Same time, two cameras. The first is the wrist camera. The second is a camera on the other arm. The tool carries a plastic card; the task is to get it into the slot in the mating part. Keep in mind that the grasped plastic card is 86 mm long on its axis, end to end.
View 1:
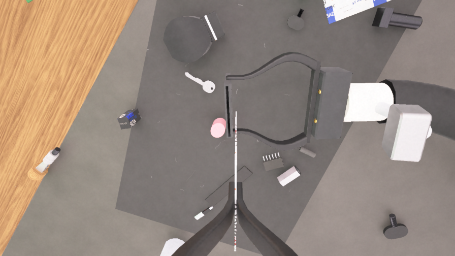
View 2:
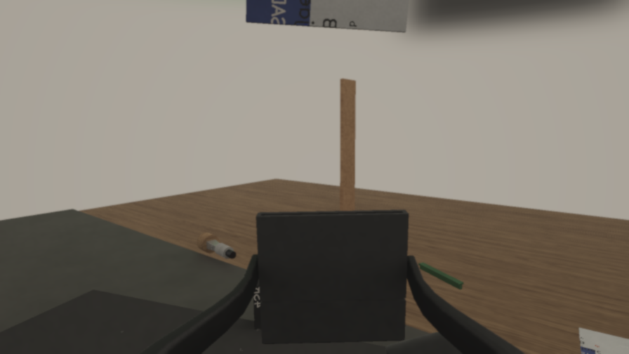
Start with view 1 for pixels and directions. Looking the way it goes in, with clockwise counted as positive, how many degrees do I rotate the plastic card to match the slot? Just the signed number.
-2
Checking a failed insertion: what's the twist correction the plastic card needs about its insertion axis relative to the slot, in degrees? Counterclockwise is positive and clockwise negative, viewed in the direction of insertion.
2°
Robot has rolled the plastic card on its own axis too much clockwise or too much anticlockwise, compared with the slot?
clockwise
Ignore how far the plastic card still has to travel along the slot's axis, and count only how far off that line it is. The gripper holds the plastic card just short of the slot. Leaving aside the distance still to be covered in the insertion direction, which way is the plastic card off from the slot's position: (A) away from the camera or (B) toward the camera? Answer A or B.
A
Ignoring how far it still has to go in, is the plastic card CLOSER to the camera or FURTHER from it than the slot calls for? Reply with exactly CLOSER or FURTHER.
FURTHER
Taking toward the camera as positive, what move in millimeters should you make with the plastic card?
1.5 mm
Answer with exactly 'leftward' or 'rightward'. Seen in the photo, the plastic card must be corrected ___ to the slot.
leftward
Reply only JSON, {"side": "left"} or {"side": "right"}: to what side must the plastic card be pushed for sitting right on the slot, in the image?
{"side": "left"}
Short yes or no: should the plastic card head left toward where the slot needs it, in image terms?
Yes
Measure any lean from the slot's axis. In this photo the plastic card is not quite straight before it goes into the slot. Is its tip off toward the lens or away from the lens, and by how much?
Away from the lens, 4°
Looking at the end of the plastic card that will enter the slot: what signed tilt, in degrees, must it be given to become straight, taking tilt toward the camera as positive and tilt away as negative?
4°
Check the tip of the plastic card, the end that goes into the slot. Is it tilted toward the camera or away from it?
Away from it
